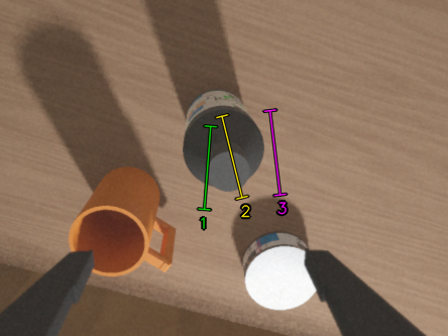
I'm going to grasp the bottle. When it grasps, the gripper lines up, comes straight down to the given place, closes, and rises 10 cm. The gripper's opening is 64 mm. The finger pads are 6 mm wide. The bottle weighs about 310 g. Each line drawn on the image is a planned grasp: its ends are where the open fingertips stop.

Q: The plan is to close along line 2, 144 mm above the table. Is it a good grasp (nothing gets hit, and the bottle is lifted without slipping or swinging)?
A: Yes
